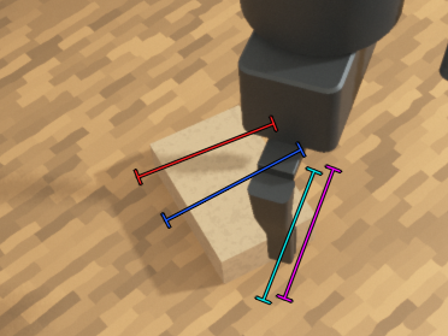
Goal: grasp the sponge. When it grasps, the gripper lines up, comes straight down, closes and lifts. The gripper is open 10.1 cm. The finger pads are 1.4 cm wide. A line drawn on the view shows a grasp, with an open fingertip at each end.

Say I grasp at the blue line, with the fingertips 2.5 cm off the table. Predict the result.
It's held firmly, and lifts cleanly.
